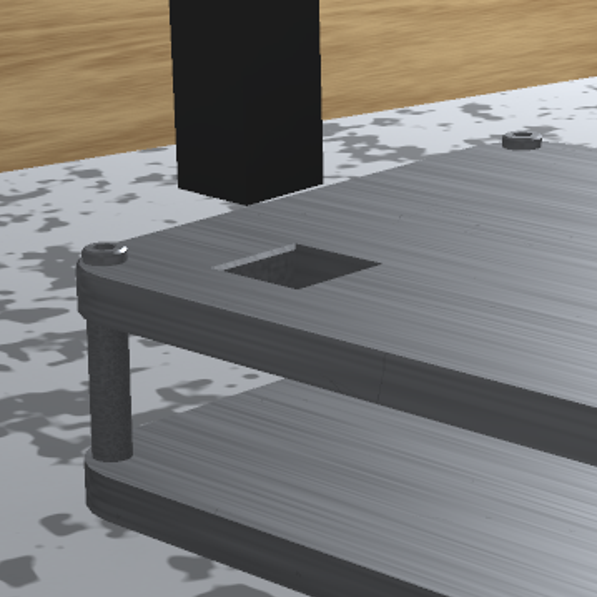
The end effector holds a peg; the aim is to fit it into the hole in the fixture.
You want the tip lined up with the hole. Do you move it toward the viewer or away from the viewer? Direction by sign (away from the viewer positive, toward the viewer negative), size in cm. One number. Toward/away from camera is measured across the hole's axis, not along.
-0.78
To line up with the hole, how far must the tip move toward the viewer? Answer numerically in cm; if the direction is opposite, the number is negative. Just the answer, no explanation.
0.78
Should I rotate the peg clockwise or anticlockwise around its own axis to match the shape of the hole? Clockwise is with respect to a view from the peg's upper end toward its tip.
Anticlockwise
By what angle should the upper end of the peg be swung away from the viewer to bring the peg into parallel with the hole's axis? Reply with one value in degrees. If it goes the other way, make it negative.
2
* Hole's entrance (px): (296, 265)
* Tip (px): (250, 186)
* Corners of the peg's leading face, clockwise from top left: (177, 188), (254, 167), (323, 183), (246, 206)
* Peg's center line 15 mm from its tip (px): (245, 59)
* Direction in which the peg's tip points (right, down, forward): [0.07, 0.92, 0.38]
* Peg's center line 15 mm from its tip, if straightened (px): (248, 59)
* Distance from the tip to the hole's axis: 0.93 cm
